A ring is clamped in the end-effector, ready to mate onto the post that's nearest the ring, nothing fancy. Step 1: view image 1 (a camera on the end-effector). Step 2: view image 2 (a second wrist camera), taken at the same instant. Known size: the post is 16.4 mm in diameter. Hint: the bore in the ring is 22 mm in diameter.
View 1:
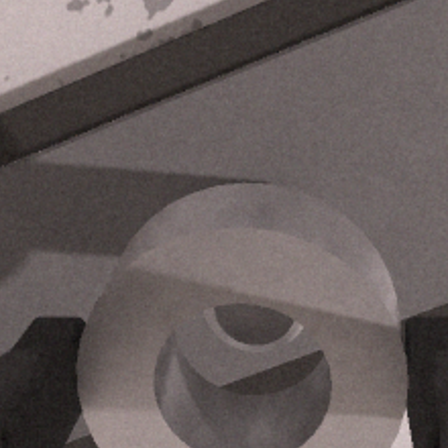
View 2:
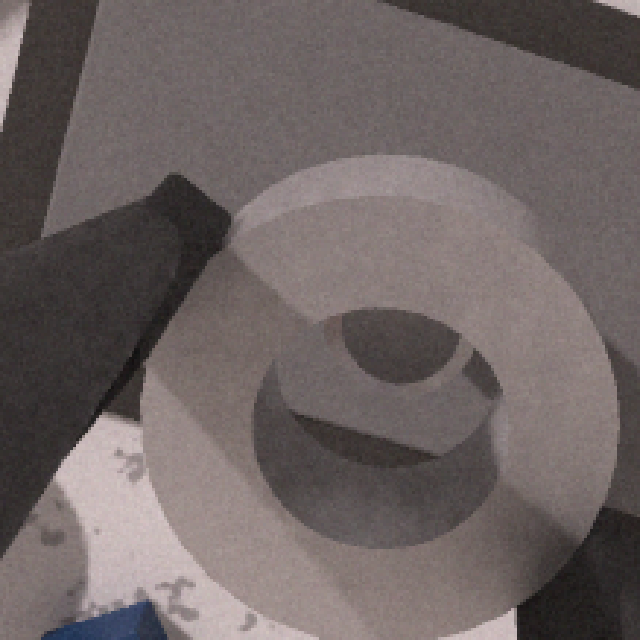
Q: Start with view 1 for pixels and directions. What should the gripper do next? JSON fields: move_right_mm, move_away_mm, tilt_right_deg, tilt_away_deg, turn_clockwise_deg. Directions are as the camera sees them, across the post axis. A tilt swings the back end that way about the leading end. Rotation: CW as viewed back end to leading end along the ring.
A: {"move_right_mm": -0.1, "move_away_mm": 1.2, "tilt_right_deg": 0, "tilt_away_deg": 0, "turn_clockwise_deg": 0}

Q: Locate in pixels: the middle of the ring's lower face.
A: (252, 324)

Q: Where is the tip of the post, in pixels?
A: (255, 307)

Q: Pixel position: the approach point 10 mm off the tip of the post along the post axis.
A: (251, 333)

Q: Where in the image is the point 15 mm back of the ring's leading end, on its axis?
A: (245, 369)

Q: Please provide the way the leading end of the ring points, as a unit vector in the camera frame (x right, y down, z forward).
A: [0.00, -0.41, 0.91]

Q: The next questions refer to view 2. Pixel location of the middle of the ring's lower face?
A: (388, 362)

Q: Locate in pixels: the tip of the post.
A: (401, 327)

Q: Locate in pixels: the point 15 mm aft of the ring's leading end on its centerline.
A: (383, 412)

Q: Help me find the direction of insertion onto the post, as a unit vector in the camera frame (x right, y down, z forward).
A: [-0.03, -0.33, 0.94]

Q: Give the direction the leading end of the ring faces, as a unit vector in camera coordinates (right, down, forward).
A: [-0.03, -0.33, 0.95]

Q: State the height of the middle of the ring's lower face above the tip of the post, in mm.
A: 9.8

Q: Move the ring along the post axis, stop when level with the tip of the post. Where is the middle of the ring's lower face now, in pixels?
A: (391, 334)

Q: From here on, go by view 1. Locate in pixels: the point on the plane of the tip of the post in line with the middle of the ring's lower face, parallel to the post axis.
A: (257, 299)
